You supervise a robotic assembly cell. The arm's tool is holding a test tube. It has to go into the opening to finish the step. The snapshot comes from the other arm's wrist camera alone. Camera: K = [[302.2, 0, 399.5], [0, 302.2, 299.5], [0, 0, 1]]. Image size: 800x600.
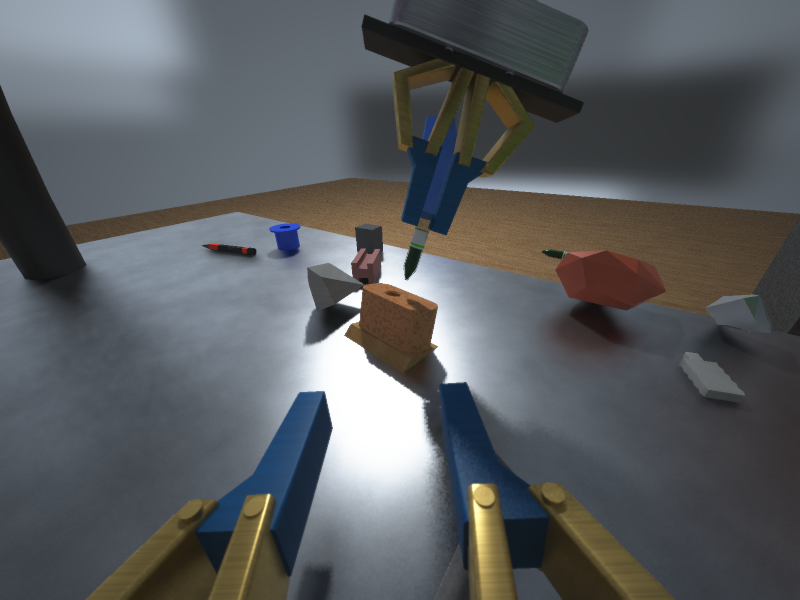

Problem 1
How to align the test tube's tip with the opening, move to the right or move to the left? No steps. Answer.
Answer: Left

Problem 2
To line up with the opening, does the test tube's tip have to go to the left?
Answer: Yes

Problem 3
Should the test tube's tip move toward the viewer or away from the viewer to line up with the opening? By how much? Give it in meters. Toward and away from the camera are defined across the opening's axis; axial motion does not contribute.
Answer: Unclear from this view: somewhere between 0.005 m toward and 0.005 m away. I'd look again from closer, or from another side.

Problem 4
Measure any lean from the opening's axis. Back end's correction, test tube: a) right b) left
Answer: b

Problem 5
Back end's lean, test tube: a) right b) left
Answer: a

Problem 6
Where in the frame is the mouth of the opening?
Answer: [393, 293]

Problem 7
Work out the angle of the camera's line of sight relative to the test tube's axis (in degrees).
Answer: 77°

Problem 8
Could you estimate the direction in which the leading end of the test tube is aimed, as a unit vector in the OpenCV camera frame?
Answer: [-0.29, 0.91, 0.30]

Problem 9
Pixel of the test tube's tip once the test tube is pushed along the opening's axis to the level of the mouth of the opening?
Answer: [403, 294]

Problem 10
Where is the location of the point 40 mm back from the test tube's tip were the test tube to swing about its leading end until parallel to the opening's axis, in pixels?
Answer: [415, 219]
